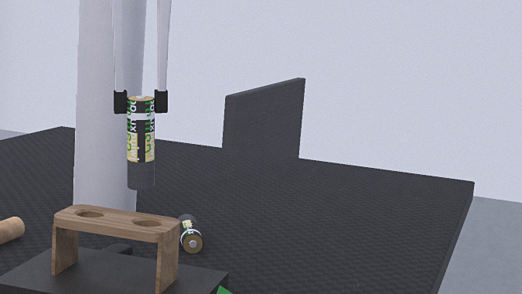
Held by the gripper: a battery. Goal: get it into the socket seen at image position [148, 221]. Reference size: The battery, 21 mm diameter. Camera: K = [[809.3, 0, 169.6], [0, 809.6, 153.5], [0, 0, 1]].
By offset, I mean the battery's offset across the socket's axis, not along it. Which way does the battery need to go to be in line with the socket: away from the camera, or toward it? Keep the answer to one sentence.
It needs to go toward the camera.
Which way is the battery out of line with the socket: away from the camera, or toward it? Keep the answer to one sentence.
It is out of line away from the camera.
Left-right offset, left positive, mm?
6.9 mm
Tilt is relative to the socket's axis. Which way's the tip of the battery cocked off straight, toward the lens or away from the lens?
Away
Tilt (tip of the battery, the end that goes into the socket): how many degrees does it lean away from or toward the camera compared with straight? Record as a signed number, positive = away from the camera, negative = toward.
5°
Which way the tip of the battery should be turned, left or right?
It should be turned to the left.
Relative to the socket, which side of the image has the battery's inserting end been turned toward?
Right
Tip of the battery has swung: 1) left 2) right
2
